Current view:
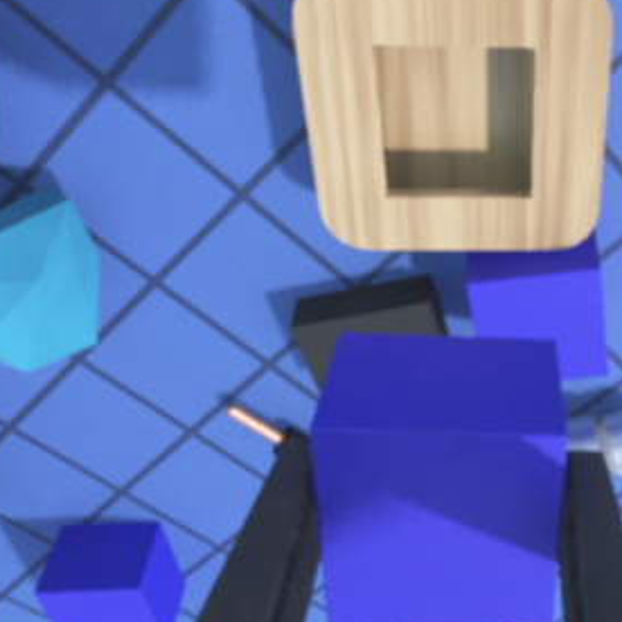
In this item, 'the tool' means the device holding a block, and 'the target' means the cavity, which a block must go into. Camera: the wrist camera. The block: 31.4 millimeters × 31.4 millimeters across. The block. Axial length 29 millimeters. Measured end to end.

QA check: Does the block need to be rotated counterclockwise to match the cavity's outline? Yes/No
Yes
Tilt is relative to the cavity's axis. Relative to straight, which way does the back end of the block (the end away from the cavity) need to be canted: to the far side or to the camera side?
Far side
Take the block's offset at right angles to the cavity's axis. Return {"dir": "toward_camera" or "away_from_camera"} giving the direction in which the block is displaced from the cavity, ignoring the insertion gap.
{"dir": "away_from_camera"}
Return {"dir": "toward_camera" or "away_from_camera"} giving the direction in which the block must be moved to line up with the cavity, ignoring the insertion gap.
{"dir": "toward_camera"}
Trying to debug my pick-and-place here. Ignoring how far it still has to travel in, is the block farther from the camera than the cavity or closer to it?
Farther
